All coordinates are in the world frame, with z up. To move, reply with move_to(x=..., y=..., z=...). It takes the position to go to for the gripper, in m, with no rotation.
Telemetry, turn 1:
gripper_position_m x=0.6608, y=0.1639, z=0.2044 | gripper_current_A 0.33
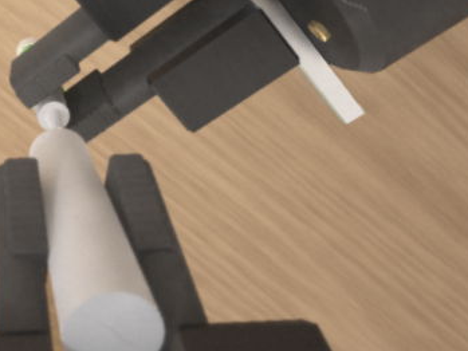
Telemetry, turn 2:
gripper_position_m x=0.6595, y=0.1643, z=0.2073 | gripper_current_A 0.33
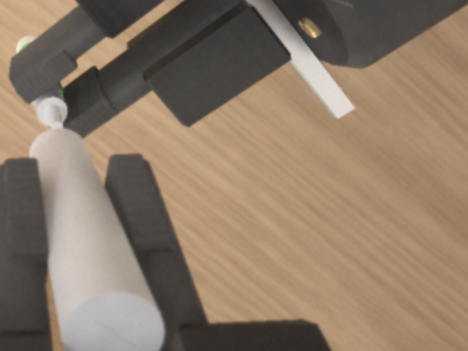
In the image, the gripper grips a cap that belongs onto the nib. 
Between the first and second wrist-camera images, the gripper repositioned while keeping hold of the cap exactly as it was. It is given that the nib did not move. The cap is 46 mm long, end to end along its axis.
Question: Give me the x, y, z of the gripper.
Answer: x=0.6595, y=0.1643, z=0.2073
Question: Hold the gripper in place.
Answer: move_to(x=0.6595, y=0.1643, z=0.2073)
